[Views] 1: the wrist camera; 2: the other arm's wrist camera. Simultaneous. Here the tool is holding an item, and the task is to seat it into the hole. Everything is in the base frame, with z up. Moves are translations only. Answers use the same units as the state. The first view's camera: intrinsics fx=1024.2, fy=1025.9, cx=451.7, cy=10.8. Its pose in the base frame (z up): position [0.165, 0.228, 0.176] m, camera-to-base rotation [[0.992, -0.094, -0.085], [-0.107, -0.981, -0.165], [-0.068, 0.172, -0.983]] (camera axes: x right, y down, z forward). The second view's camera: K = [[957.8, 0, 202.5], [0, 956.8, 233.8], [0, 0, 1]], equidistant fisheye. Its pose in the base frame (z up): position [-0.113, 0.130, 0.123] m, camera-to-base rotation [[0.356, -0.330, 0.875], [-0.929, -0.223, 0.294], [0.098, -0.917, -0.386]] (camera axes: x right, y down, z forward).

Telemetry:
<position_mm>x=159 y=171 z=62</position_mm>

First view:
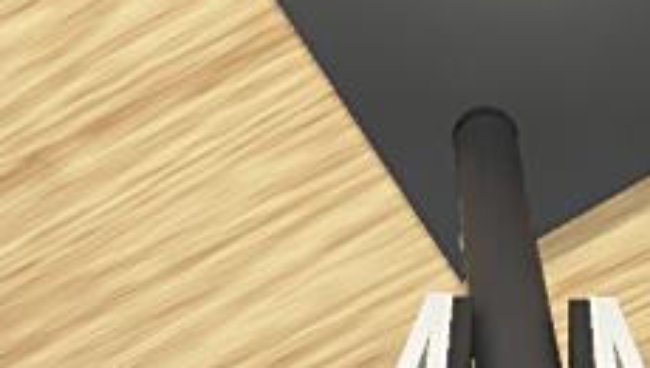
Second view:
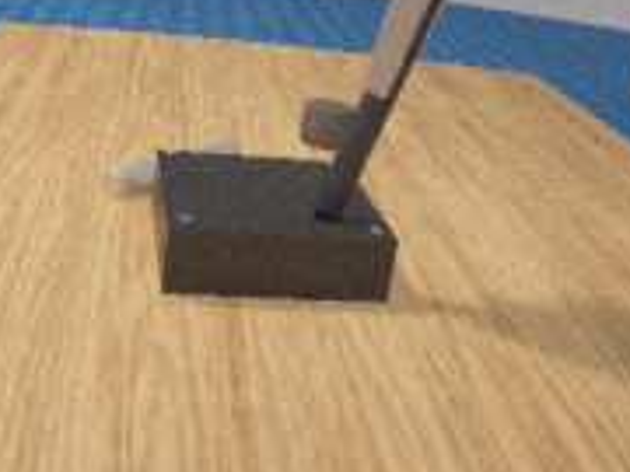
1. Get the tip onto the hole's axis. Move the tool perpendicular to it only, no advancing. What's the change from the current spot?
x=0 y=-1 z=0
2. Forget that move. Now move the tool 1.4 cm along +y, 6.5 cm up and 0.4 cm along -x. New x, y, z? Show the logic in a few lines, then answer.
Now at x=159 y=171 z=62
Move by x=-4 y=14 z=65
x: 159 - 4 = 155
y: 171 + 14 = 185
z: 62 + 65 = 127
Answer: x=155 y=185 z=127
